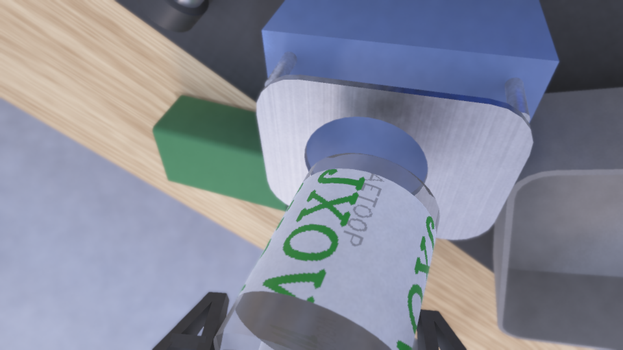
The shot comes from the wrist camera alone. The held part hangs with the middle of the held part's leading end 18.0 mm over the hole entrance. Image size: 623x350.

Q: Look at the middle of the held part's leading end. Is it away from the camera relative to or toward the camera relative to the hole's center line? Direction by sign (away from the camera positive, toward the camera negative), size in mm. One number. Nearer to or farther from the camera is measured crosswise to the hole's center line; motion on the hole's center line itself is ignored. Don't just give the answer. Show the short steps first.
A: Leading end at (370, 200), hole at (363, 166)
Gap along the axis ≈ 18.0 mm
Pushed straight in, it lands at (379, 158)
Its miss has a component of 11.3 px toward the camera
Scale that way ≈ 2.21 px/mm
Offset = 11.3 / 2.21 = 5.1 mm
Answer: -5.1
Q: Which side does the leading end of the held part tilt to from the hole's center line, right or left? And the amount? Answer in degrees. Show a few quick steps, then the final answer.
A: Leading end at (370, 200)
30 mm back along its center line: (335, 291)
If it were straight, that would be at (349, 295)
The difference has a component of 14.8 px left
At about 4.27 px/mm, that's 14.8 / 4.27 = 3.5 mm
Its rear end leans asin(3.5 / 30) = 7° that way, so its leading end points right
Answer: Right, 7 degrees
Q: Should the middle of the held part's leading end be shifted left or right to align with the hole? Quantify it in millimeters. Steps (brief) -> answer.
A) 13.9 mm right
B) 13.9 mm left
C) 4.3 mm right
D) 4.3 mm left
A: Leading end at (370, 200), hole at (363, 166)
Gap along the axis ≈ 18.0 mm
Pushed straight in, it lands at (379, 158)
Its miss has a component of 13.4 px right
Scale that way ≈ 3.1 px/mm
Offset = 13.4 / 3.1 = 4.3 mm
Answer: D
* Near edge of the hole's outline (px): (374, 118)
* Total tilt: 7 degrees
